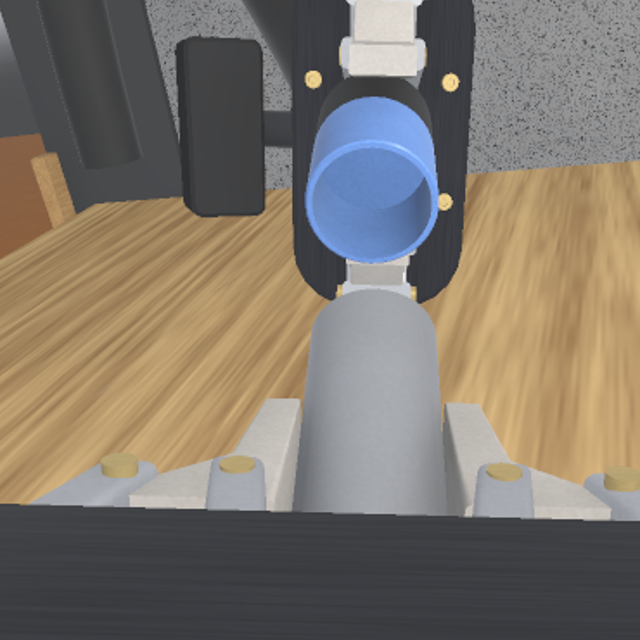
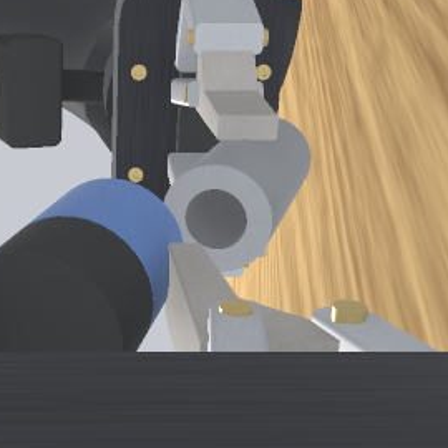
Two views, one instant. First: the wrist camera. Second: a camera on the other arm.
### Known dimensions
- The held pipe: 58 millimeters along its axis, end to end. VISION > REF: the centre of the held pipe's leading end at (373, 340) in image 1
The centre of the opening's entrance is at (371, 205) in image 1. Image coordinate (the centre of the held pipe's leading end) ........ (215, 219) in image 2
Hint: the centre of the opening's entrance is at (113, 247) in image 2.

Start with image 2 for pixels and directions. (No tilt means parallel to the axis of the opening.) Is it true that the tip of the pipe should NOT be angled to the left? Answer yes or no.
yes
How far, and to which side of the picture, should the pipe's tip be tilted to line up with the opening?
4° to the right
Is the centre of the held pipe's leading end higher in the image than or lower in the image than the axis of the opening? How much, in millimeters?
Lower, 1.0 mm
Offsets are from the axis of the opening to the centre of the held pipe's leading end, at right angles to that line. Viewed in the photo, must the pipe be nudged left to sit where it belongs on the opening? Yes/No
Yes
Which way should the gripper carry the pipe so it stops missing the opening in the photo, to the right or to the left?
It should carry it to the left.
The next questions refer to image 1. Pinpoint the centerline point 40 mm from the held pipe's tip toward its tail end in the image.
(369, 501)
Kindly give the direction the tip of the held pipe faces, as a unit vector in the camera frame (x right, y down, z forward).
[0.02, -0.70, 0.72]
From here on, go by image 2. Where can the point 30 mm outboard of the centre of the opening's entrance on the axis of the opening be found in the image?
(151, 203)
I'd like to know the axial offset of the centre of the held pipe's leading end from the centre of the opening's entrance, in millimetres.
26.3 mm
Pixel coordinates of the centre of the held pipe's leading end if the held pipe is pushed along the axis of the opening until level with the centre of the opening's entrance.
(191, 261)
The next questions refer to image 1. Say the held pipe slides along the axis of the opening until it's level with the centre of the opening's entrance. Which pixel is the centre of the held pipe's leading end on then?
(375, 269)
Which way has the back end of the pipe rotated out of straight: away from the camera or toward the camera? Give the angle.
Away from the camera, 4°
